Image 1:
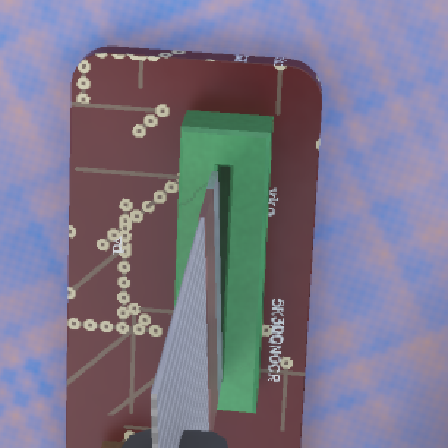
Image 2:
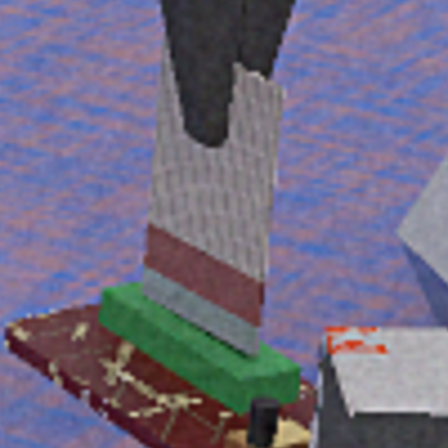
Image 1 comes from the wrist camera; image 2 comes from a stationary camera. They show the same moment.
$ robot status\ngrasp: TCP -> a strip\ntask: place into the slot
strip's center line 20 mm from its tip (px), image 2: x=212, y=176
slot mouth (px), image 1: x=218, y=275
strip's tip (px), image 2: x=198, y=324
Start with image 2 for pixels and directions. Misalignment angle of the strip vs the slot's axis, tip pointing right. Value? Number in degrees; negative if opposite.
0
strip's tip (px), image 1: x=217, y=276
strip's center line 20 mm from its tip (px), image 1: x=189, y=402
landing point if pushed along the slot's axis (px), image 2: x=198, y=325
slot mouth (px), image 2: x=199, y=324
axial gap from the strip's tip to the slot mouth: 0 mm
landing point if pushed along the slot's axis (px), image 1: x=217, y=275
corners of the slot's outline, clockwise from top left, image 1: x=216, y=166, x=230, y=167, x=220, y=379, x=207, y=378
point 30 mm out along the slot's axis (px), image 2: x=219, y=99
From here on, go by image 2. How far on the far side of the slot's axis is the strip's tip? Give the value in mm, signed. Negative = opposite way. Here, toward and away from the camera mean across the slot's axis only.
0
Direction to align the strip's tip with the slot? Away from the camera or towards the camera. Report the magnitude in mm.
0 mm
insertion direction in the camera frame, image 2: [-0.04, 0.87, 0.49]
